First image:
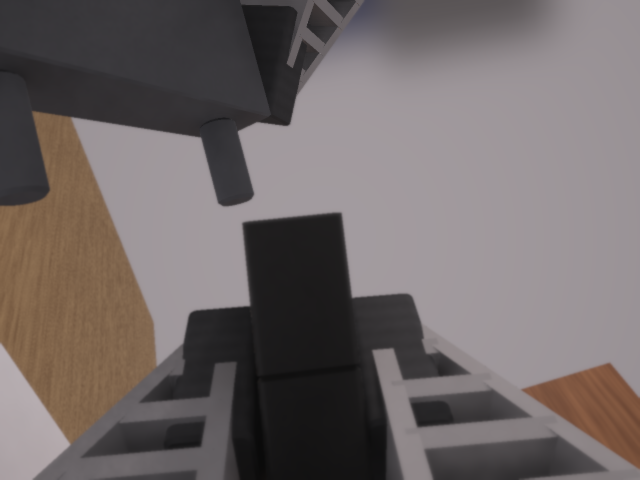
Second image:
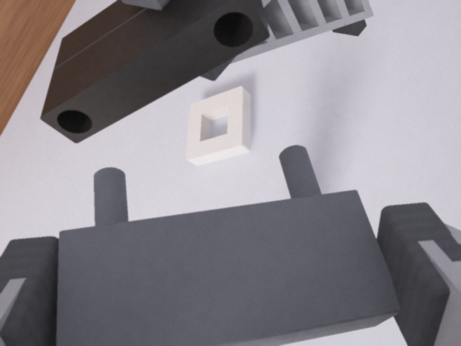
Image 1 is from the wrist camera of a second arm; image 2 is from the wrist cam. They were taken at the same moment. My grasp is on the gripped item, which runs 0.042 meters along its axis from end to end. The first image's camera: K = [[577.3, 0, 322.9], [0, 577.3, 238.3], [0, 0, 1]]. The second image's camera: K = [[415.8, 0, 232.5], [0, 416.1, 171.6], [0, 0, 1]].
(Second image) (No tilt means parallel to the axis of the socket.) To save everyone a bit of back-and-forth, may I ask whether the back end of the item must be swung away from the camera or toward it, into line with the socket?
Toward
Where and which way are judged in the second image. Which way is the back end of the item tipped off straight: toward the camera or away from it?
The back end is tipped away from the camera.
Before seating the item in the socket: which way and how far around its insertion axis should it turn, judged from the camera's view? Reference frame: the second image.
counterclockwise 34°
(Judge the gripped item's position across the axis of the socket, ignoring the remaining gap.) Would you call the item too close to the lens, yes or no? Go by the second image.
No
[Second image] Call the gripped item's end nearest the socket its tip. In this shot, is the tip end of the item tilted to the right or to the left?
It's tilted to the left.
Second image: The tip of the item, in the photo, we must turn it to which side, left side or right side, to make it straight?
right
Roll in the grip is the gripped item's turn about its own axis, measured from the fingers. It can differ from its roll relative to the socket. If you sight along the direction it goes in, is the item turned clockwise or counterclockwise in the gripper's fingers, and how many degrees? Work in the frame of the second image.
Clockwise, 5 degrees
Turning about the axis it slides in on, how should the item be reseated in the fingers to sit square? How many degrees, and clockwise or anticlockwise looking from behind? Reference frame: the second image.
5 degrees anticlockwise
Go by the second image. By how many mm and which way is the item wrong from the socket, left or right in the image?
12.8 mm right
